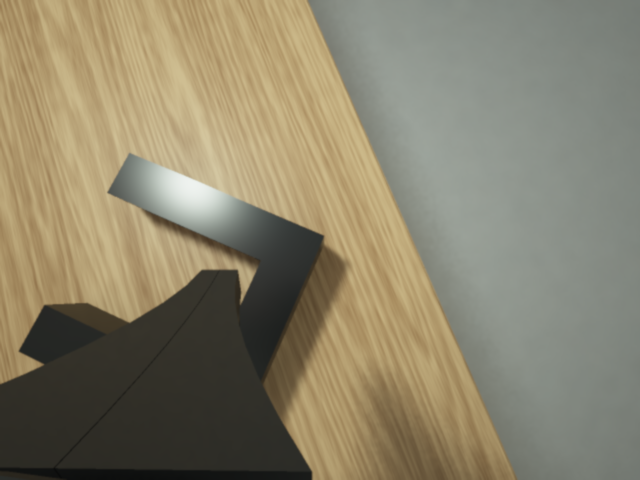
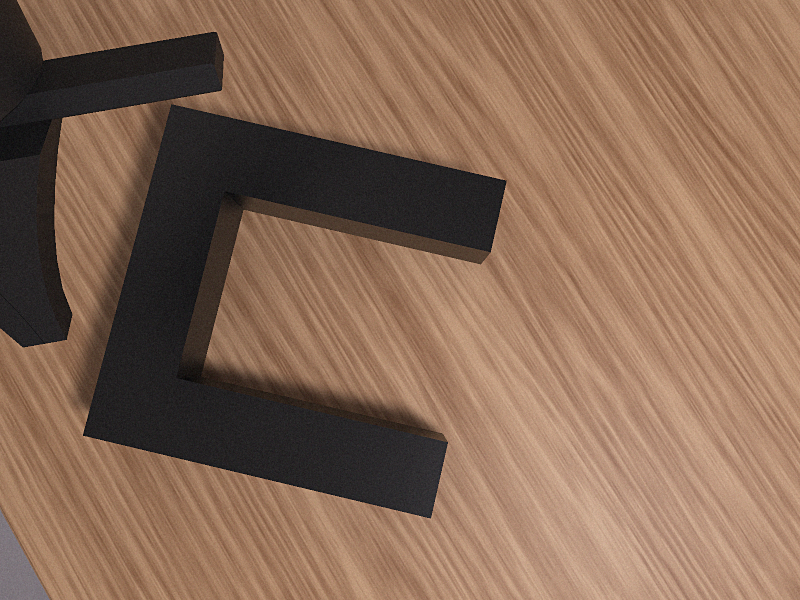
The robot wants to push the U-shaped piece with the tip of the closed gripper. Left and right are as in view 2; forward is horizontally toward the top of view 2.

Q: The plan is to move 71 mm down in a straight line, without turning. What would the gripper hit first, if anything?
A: Nothing
